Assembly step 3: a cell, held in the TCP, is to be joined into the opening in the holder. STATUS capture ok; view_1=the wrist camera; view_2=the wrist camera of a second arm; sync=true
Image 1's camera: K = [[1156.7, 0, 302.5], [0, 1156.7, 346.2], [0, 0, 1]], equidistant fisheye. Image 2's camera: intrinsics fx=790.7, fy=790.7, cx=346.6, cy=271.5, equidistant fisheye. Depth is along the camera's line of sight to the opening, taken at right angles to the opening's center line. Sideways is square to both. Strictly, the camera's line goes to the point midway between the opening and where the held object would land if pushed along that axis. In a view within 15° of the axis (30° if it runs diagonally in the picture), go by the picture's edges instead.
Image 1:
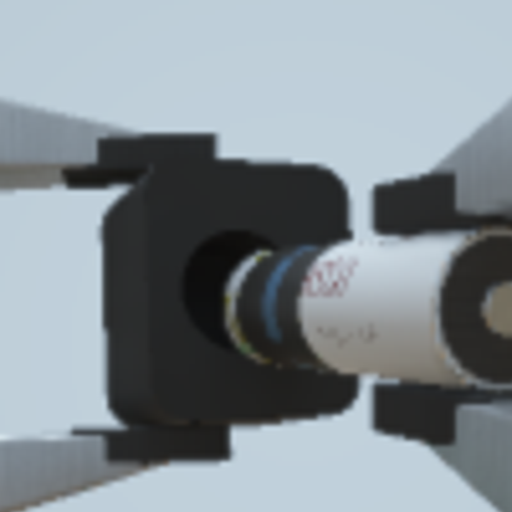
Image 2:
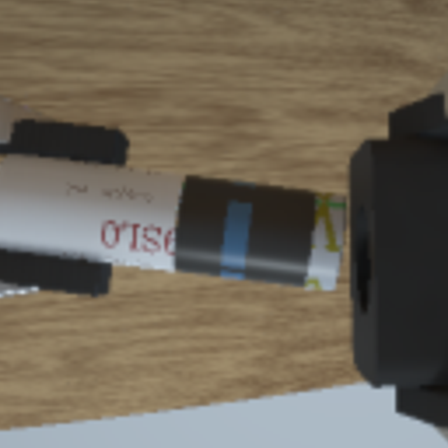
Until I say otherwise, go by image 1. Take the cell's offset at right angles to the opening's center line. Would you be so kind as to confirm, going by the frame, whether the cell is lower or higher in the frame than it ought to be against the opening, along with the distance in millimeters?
Lower, 4.8 mm

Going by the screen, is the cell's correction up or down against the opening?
The correction is up on the screen.

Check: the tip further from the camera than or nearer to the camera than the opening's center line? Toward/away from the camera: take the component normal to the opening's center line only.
further

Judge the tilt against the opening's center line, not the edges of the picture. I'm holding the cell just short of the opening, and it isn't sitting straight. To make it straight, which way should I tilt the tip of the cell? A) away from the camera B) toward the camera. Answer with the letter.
B

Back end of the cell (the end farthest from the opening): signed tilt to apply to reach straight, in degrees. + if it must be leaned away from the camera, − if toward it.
3°

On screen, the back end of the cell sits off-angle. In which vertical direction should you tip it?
Up

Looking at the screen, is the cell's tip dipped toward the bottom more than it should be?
No

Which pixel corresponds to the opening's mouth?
(240, 290)

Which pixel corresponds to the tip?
(276, 307)

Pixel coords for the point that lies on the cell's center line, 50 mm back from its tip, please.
(435, 308)

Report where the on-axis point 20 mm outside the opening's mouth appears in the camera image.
(289, 268)

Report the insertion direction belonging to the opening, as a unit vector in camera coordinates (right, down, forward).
[-0.40, 0.12, 0.91]

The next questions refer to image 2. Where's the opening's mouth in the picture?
(362, 260)

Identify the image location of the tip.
(339, 243)

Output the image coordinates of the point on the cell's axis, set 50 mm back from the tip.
(77, 209)

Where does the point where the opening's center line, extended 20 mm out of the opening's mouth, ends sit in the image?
(252, 262)

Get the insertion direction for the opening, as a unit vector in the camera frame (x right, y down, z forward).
[0.99, -0.03, 0.11]

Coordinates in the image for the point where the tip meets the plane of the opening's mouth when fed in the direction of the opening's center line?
(359, 242)

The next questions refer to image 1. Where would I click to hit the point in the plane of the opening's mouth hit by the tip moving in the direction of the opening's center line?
(268, 310)

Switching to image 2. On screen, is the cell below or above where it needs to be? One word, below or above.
above
